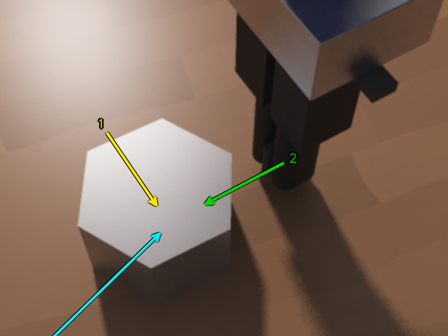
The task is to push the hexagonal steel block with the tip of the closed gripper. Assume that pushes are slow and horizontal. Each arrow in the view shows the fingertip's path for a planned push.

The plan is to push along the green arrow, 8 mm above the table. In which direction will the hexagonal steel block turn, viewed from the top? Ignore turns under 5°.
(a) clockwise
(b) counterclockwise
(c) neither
c
